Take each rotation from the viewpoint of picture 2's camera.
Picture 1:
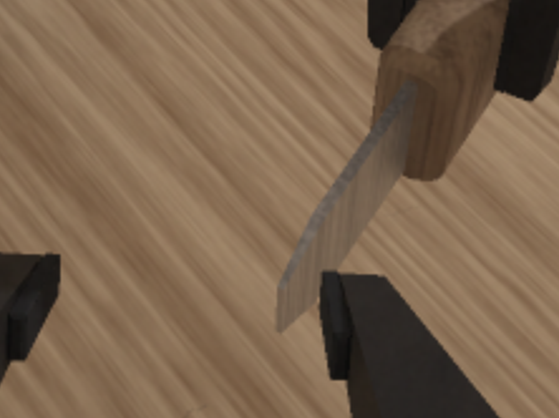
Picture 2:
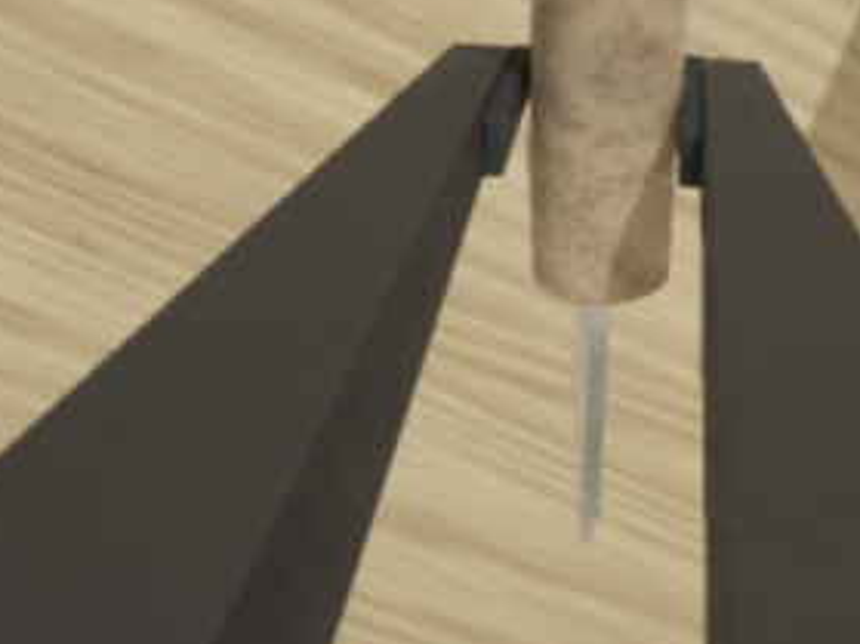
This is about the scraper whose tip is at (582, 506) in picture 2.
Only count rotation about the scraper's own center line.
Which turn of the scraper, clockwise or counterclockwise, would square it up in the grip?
clockwise
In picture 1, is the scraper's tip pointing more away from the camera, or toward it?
toward
